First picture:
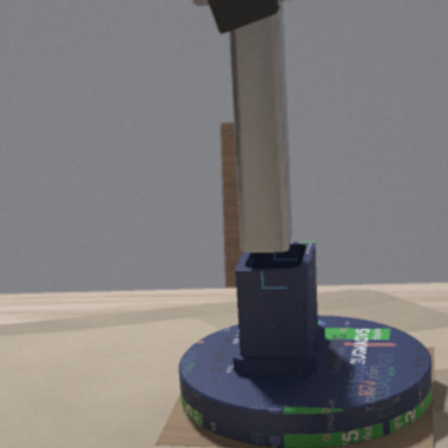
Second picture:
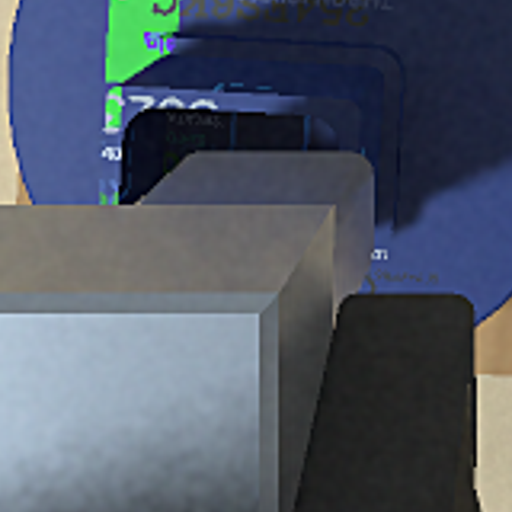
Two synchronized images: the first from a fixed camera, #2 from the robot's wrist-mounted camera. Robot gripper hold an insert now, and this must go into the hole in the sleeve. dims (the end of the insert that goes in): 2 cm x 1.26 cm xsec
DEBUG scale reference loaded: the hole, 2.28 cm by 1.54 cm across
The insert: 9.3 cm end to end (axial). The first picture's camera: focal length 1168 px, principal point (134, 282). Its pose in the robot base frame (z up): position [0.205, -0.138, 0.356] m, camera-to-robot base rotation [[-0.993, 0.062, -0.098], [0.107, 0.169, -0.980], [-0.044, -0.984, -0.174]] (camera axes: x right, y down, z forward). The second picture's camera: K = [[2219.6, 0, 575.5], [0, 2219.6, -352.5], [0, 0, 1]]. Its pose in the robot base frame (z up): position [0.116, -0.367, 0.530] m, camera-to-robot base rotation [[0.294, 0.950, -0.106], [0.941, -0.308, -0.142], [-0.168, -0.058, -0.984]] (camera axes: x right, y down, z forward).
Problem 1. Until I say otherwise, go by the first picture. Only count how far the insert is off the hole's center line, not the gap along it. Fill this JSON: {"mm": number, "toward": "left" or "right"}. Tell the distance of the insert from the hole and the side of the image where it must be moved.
{"mm": 2.3, "toward": "right"}

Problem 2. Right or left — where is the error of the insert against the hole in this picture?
Left

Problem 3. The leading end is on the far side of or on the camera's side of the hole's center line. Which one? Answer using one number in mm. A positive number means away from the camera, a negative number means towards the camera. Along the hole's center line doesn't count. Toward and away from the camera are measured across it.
-5.6

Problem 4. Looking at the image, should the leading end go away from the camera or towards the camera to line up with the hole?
away

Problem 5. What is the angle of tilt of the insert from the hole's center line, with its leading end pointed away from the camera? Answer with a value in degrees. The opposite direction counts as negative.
0

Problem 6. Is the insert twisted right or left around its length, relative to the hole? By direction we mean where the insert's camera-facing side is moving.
right
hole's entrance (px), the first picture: (276, 255)
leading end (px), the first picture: (267, 241)
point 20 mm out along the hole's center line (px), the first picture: (273, 185)
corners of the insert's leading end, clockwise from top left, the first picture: (247, 231), (292, 229), (288, 251), (240, 252)
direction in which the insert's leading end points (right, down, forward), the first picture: [0.08, 0.94, 0.32]
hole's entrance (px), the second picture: (228, 185)
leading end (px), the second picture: (275, 215)
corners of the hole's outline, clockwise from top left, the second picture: (124, 104), (341, 117), (332, 266), (114, 253)
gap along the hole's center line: 6.1 mm
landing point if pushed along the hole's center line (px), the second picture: (284, 203)
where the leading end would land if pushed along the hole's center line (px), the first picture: (268, 262)

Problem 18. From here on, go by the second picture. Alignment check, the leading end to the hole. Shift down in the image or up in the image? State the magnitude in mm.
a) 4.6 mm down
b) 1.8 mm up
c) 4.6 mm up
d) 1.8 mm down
b

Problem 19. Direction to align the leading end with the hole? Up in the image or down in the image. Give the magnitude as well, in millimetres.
1.8 mm up
